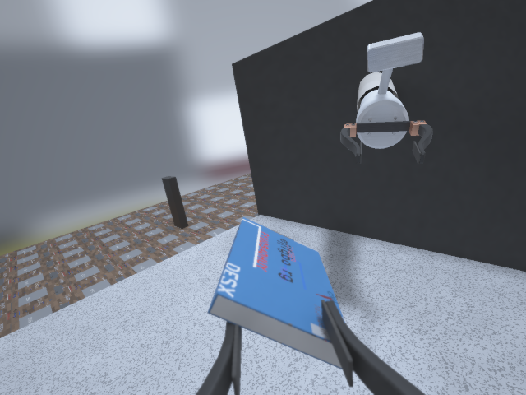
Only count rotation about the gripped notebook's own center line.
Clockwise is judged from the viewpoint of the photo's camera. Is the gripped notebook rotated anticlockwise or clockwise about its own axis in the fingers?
clockwise

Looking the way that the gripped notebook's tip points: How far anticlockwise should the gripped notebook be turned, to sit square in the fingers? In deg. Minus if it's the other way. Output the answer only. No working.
31

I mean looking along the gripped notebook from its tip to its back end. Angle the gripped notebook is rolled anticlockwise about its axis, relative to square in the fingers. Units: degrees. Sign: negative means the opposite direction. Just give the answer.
31

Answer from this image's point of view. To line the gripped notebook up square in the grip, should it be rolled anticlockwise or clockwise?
anticlockwise

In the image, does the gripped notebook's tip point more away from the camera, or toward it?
away
